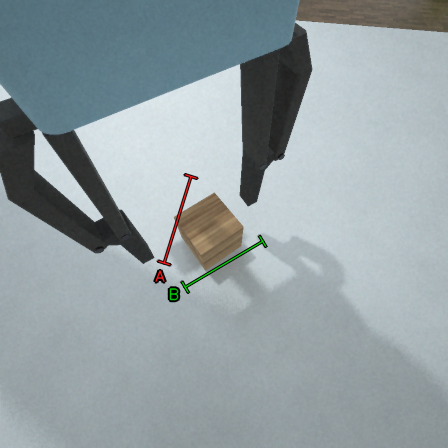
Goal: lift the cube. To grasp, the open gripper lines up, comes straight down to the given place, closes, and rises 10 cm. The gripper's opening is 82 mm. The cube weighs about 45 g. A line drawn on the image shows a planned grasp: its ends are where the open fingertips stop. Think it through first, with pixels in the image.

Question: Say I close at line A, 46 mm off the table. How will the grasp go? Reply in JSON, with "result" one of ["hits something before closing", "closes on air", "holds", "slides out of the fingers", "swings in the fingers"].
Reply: Open fingertips: (164, 263) and (191, 176)
Way in: clear.
Between the pads: nothing. They close 4 mm short of it.
Answer: {"result": "closes on air"}
